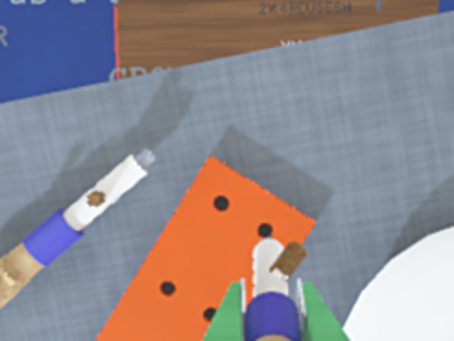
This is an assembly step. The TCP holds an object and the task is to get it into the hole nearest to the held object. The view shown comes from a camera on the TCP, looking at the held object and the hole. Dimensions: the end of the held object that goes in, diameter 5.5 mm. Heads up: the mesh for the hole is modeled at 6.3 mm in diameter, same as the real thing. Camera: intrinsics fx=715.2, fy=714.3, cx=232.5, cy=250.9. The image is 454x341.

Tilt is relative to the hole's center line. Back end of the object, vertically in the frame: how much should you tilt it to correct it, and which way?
17°, up
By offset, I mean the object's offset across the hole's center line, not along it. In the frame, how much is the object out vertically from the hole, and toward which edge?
4.2 mm, toward the top edge
